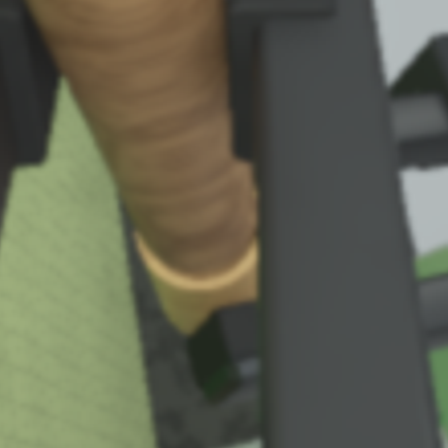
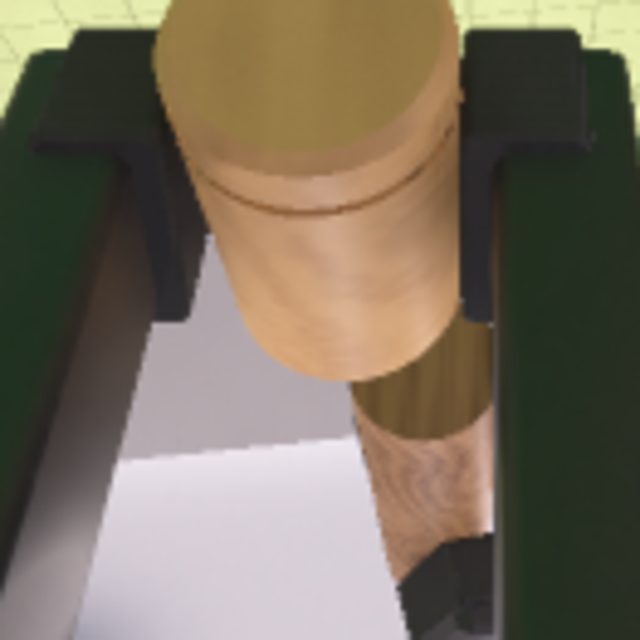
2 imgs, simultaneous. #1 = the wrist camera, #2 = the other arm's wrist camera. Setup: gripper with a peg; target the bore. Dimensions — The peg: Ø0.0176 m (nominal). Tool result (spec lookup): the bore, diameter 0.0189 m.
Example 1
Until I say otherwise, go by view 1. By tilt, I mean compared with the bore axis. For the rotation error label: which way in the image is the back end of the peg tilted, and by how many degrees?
Left, 2°

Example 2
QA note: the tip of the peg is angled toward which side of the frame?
Right

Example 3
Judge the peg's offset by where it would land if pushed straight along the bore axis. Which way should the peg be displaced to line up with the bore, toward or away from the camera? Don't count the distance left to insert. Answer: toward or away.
away

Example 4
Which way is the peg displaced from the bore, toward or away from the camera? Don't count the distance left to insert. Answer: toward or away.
toward
